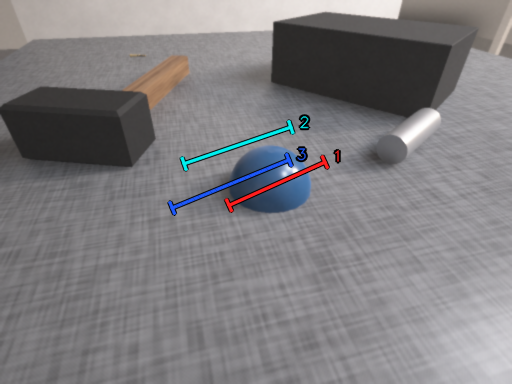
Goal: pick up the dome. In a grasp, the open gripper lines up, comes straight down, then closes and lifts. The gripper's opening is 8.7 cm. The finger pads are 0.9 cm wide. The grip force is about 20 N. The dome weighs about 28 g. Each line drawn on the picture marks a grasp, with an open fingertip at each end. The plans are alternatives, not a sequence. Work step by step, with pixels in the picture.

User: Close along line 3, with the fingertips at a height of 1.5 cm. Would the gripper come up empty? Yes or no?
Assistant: Open fingertips: [172, 207] and [288, 159]
Way in: a finger hits the dome at [291, 151].
Answer: Yes

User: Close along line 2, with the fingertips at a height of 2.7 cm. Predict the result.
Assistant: Open fingertips: [184, 163] and [290, 127]
Way in: clear.
Between the pads: nothing. They close 0.4 cm short of it.
Answer: The fingers miss it, and close on air.
